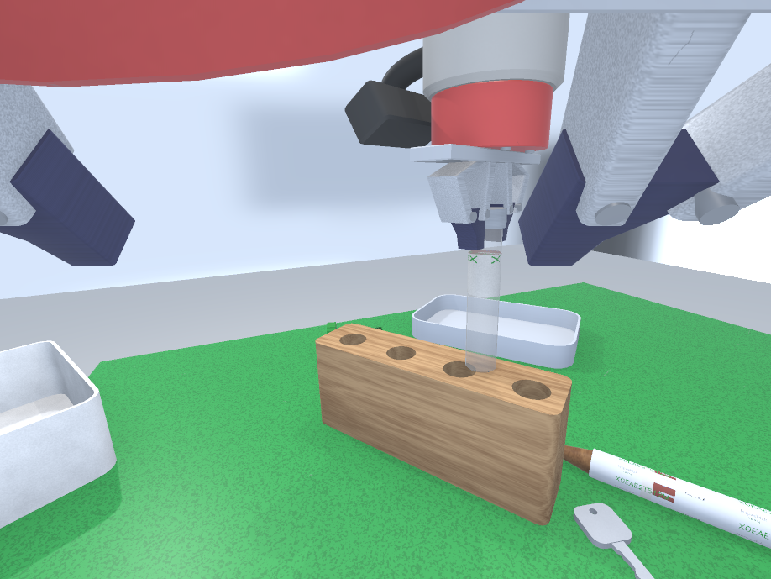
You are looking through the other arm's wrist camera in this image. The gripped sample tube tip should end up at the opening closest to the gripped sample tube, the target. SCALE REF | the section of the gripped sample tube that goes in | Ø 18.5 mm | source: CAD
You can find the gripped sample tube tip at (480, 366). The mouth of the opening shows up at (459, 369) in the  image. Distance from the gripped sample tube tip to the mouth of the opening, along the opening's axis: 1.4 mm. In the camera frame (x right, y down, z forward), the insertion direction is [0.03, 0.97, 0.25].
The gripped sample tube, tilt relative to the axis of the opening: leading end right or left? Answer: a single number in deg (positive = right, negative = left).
0
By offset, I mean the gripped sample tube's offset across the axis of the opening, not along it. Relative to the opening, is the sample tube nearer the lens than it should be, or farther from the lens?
Farther
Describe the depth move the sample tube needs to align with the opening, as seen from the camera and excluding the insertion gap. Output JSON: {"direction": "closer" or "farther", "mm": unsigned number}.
{"direction": "closer", "mm": 3.7}
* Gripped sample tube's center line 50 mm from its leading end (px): (483, 288)
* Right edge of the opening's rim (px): (476, 370)
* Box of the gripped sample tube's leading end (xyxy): [466, 359, 494, 372]
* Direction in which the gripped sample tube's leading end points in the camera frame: [0.03, 0.97, 0.25]
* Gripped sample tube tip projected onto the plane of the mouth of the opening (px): (480, 368)
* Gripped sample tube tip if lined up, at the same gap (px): (459, 367)
